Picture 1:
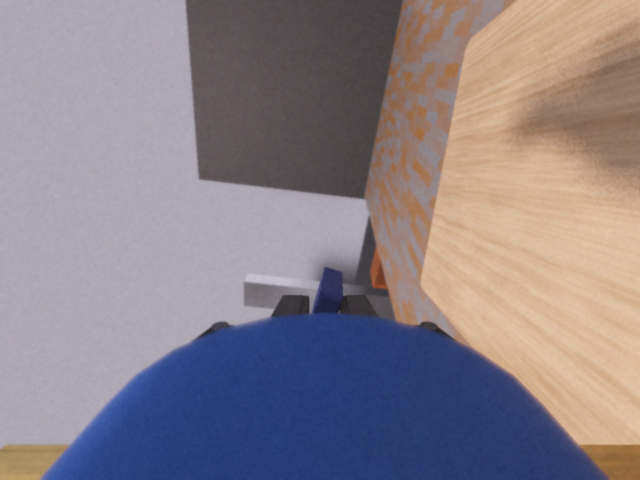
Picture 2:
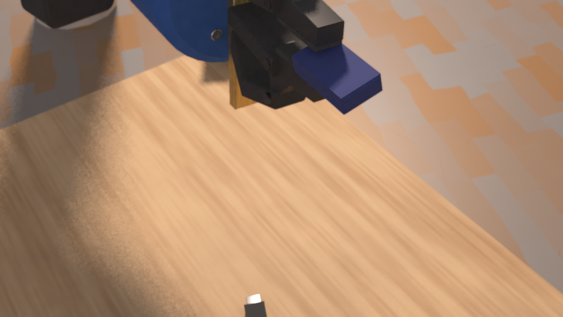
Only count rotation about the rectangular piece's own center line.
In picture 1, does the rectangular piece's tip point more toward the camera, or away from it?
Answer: Away
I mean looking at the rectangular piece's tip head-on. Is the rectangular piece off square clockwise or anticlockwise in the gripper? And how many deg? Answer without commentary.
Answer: 16° anticlockwise
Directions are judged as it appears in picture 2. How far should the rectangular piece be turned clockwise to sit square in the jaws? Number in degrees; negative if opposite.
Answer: 16
